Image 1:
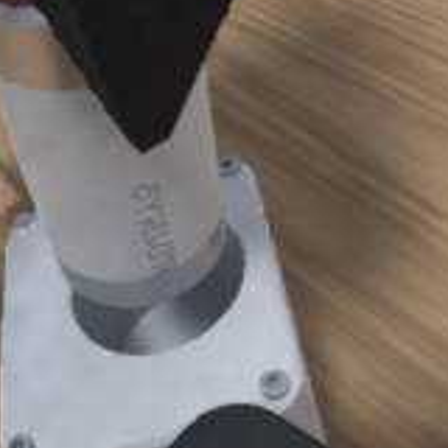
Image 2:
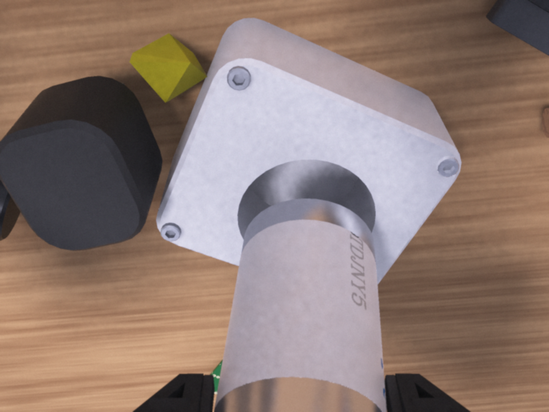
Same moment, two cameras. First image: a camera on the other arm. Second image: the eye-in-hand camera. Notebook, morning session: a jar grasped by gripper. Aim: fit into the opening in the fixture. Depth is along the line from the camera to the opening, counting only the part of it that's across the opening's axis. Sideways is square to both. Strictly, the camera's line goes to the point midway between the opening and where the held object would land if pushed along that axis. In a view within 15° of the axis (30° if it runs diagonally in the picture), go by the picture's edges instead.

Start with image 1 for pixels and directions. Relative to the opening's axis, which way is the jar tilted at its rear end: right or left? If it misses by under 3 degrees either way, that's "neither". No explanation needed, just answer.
Right
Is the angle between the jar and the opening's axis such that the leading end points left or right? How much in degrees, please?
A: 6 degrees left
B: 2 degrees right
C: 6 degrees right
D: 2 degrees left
A
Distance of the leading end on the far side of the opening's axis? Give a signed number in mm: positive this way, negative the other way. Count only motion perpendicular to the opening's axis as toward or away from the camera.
0.2
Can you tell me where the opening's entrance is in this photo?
[155, 276]
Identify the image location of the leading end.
[142, 242]
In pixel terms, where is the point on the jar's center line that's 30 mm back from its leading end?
[112, 130]
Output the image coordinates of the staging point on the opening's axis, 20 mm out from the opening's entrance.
[125, 212]
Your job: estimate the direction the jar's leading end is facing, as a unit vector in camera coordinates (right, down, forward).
[-0.08, 0.67, 0.74]
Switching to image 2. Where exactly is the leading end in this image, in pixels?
[308, 243]
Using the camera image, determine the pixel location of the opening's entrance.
[306, 219]
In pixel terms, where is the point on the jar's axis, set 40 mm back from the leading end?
[302, 370]
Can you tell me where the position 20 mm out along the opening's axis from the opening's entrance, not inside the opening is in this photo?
[309, 264]
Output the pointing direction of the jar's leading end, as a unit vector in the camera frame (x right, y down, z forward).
[0.08, -0.65, 0.76]
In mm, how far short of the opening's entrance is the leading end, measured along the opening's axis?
10.6 mm
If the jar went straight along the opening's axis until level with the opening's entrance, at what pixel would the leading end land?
[306, 220]
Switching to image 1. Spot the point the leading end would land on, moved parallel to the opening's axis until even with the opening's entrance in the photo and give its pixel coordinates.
[157, 274]
